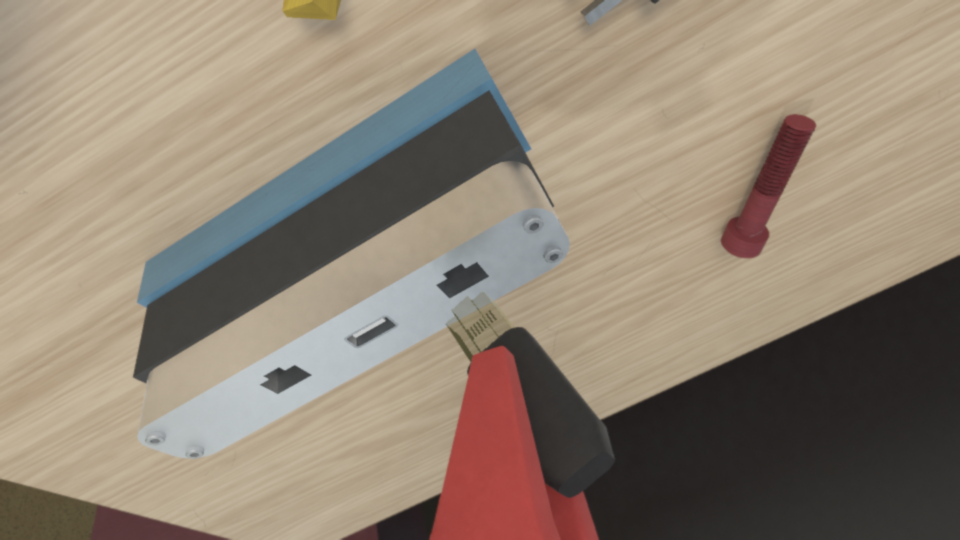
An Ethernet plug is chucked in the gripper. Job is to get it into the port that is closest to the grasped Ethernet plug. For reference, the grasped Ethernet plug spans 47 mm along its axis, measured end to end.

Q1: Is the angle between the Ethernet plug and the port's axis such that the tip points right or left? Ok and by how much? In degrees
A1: 14° left
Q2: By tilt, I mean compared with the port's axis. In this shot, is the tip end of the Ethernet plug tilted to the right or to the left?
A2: It's tilted to the left.
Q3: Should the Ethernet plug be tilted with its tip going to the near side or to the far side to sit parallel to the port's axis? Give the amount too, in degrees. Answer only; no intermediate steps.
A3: 4° to the near side
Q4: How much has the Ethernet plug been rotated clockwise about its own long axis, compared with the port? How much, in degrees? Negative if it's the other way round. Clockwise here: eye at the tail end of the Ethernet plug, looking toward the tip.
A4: -2
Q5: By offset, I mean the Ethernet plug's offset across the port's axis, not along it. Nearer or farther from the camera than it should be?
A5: nearer
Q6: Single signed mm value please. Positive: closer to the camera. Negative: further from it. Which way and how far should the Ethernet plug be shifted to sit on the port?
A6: -1.9
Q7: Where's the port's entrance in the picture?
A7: (462, 280)
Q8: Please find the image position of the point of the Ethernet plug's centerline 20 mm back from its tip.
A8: (512, 371)
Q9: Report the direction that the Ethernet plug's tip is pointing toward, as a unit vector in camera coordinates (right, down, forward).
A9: [-0.46, -0.57, 0.69]
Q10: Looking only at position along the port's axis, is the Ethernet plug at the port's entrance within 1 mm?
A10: no
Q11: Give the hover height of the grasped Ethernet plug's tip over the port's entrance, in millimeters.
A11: 12.1
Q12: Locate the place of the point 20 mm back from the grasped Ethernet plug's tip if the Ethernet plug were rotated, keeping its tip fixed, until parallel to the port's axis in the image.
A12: (492, 383)
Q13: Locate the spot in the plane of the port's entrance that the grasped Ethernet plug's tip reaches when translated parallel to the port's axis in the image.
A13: (459, 276)
